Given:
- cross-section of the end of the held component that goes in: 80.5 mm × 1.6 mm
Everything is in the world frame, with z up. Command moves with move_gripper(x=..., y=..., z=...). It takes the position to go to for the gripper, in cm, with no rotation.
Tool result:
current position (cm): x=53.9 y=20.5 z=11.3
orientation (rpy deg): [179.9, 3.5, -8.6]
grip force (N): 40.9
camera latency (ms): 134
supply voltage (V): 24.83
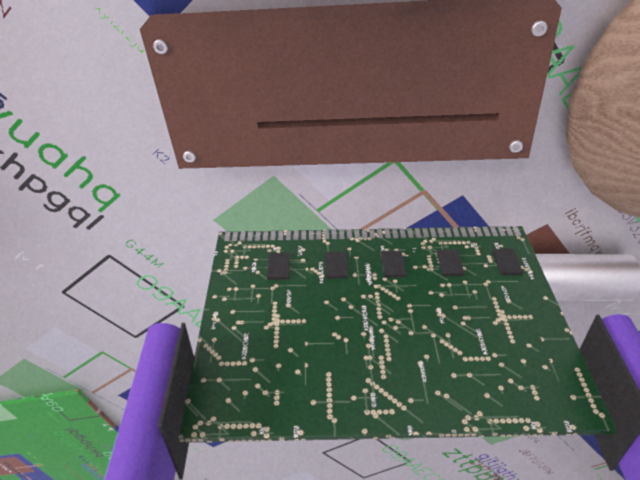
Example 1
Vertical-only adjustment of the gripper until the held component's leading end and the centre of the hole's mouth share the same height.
move_gripper(x=53.9, y=20.5, z=5.8)
